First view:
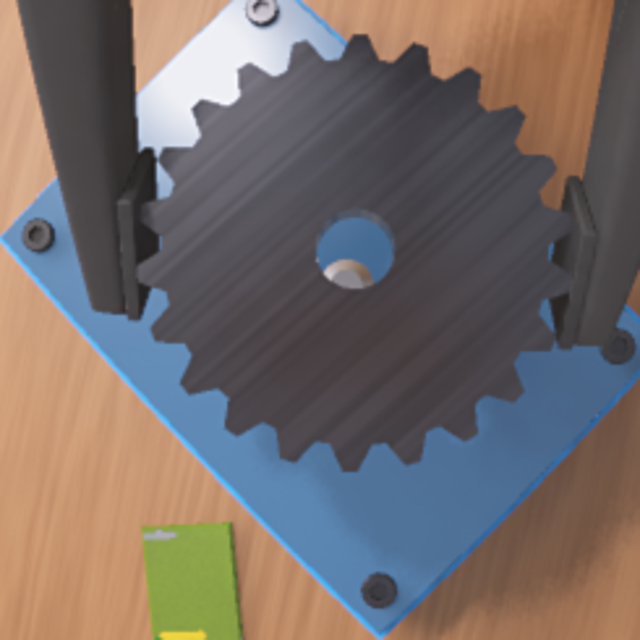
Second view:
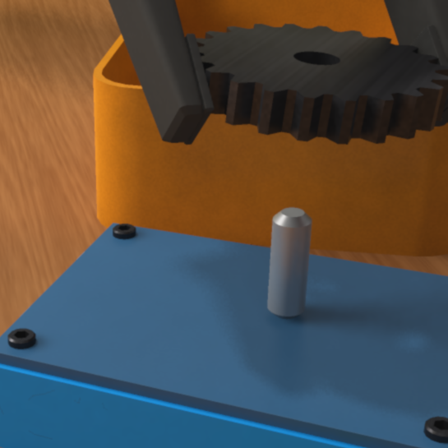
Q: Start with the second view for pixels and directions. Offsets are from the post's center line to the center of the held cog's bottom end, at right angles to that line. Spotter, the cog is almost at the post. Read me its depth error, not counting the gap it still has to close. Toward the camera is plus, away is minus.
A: -2.7 mm
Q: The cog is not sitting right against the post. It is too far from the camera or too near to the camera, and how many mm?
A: Too far from the camera, by 2.7 mm.
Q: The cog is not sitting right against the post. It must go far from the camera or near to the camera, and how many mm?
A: Near to the camera, by 2.7 mm.
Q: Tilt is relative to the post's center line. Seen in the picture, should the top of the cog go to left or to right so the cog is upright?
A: left
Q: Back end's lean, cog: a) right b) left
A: a
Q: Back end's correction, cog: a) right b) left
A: b
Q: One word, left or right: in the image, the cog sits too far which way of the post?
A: right
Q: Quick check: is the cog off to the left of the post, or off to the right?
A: It's off to the right.
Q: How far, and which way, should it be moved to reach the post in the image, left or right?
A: 1.8 mm left
